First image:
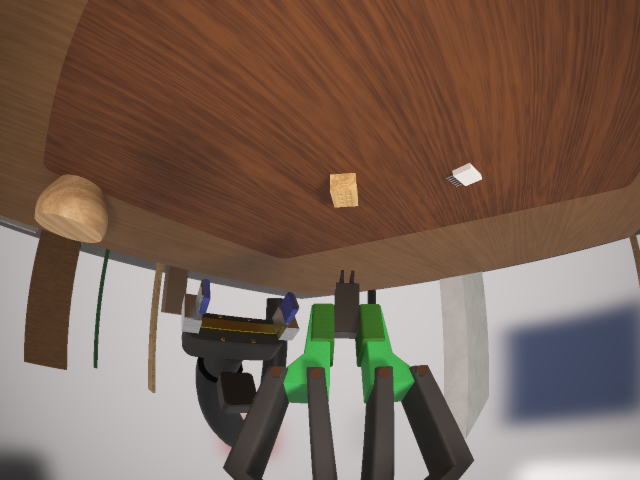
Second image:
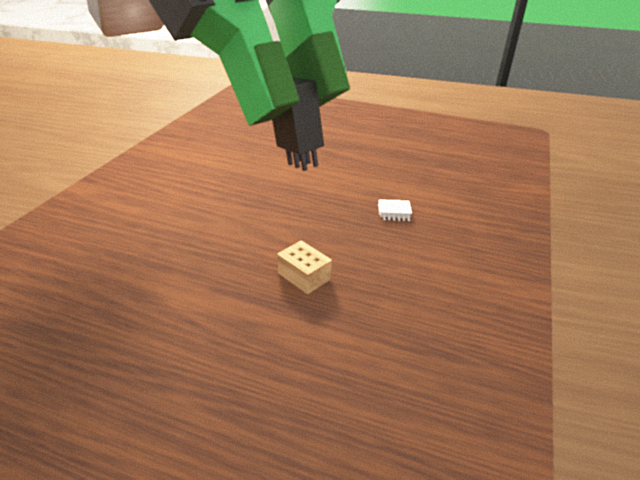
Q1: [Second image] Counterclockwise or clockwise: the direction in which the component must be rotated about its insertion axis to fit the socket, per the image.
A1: counterclockwise
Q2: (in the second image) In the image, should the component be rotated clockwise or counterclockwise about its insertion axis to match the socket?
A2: counterclockwise
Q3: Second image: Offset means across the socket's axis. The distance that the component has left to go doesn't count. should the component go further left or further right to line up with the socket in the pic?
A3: further right
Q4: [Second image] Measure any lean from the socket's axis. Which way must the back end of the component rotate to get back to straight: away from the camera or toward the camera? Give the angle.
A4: Toward the camera, 8°
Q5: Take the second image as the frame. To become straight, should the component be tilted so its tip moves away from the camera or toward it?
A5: It should be tilted so its tip moves away from the camera.
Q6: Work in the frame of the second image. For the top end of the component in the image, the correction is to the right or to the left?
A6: right
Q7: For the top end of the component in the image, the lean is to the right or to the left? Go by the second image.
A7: left
